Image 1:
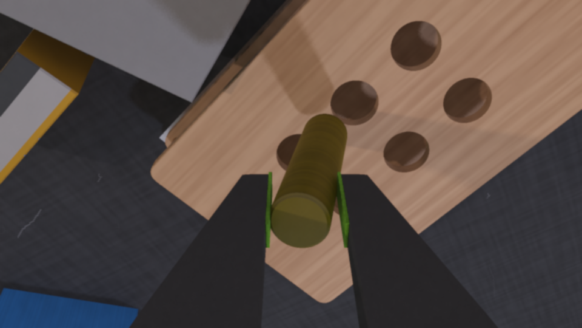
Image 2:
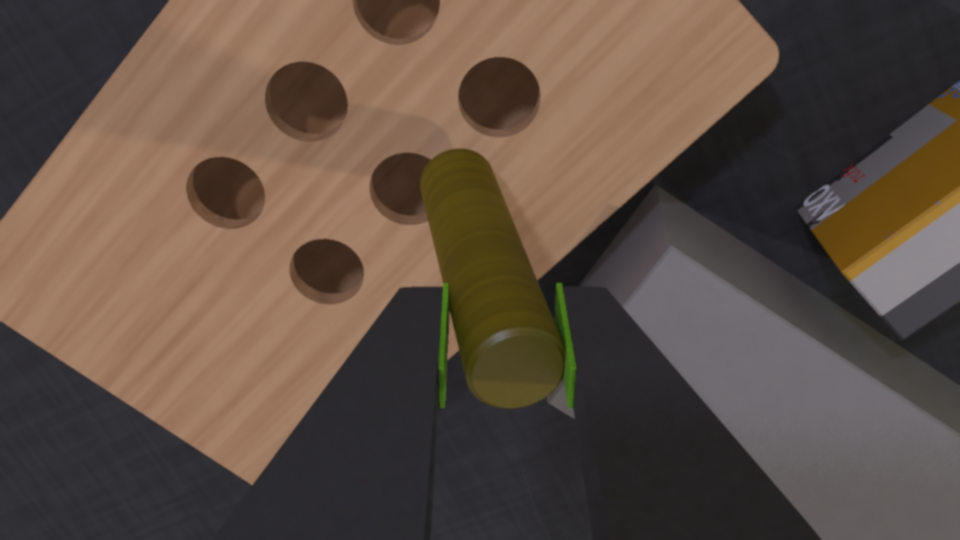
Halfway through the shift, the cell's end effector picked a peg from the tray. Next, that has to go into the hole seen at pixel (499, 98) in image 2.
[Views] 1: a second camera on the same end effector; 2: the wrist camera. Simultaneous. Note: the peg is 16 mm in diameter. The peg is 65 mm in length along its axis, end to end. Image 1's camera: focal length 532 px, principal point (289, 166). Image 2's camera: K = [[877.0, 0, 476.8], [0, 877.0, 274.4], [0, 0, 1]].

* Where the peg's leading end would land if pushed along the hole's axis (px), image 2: (457, 160)
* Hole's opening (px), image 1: (299, 154)
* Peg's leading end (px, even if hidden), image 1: (325, 134)
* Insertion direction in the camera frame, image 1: [0.00, -0.48, 0.88]
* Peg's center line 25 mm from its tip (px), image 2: (475, 240)
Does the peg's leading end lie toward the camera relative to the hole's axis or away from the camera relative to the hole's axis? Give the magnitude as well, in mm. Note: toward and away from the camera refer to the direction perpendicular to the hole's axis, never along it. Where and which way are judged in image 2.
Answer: 14.5 mm away
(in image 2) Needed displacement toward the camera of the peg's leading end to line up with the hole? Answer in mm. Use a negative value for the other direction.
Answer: 14.5
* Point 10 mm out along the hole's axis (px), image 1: (299, 166)
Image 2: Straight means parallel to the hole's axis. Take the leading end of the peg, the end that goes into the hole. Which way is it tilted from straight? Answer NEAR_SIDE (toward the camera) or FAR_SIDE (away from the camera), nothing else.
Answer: NEAR_SIDE
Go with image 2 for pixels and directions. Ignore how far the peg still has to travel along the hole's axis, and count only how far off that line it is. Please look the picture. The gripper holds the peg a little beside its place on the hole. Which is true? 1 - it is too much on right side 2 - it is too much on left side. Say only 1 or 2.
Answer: 2
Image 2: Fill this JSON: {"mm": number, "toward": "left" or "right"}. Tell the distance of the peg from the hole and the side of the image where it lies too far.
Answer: {"mm": 9.3, "toward": "left"}
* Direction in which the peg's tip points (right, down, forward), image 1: [0.16, -0.40, 0.90]
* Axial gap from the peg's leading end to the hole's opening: 11.9 mm
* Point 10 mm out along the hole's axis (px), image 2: (500, 112)
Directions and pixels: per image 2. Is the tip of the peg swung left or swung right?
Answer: It's swung left.
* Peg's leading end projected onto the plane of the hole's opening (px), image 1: (323, 120)
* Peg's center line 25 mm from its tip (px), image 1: (317, 161)
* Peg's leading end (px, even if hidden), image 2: (456, 180)
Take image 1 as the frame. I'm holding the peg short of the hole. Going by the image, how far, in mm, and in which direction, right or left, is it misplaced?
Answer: 10.5 mm, right
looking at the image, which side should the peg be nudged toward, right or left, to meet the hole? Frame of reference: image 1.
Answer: left
